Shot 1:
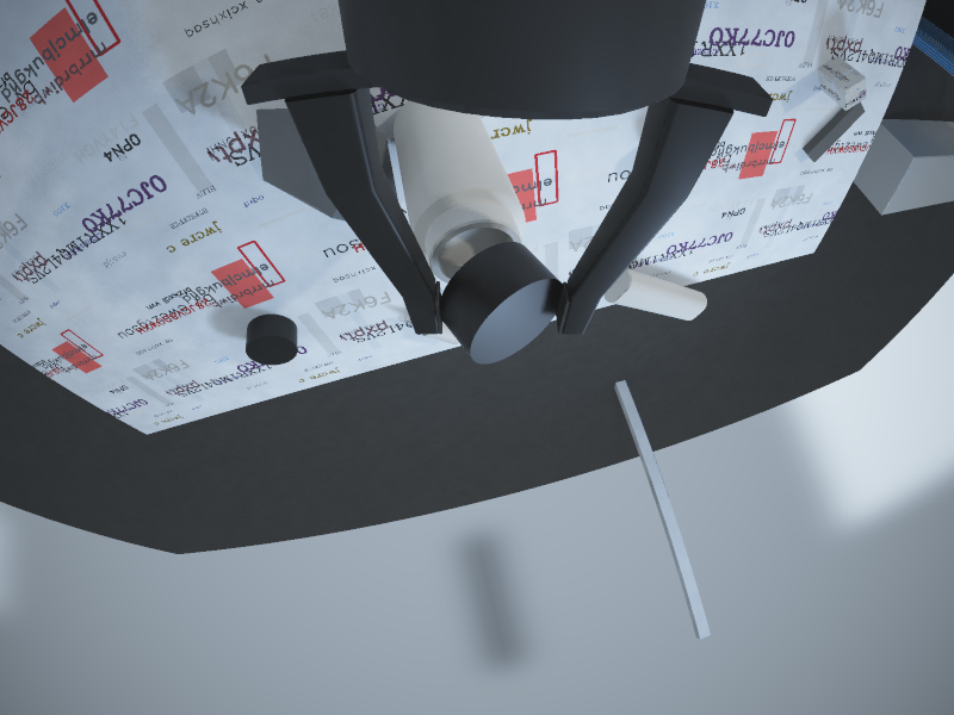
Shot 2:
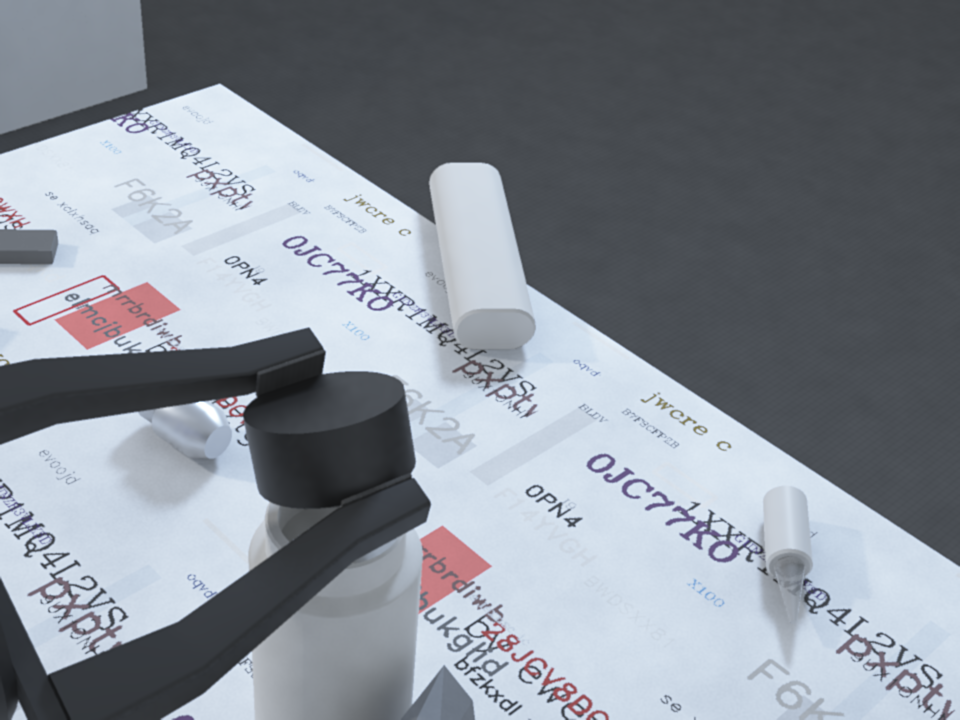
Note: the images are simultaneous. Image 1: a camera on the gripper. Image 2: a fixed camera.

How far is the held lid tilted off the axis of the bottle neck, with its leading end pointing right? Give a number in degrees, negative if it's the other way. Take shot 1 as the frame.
-21
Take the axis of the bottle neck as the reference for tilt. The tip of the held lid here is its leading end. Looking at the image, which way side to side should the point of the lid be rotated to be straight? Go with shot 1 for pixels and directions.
Right
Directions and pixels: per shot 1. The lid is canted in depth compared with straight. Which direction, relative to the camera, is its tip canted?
Toward the camera
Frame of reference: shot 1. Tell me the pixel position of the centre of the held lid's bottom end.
(486, 285)
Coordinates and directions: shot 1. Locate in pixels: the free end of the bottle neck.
(477, 256)
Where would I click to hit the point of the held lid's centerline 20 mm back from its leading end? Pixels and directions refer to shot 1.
(518, 322)
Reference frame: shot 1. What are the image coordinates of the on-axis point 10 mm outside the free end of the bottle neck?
(482, 275)
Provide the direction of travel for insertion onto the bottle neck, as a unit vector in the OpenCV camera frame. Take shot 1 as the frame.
[-0.22, -0.84, 0.49]
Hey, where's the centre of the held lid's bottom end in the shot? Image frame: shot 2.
(337, 473)
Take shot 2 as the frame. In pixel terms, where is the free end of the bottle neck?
(336, 515)
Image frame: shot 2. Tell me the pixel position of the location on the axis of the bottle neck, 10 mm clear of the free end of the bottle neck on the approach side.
(336, 488)
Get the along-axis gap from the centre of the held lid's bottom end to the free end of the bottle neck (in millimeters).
15.2 mm
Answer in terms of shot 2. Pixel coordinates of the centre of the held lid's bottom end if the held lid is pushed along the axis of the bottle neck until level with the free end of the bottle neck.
(336, 515)
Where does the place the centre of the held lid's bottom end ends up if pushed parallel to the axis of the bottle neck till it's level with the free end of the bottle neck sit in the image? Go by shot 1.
(477, 256)
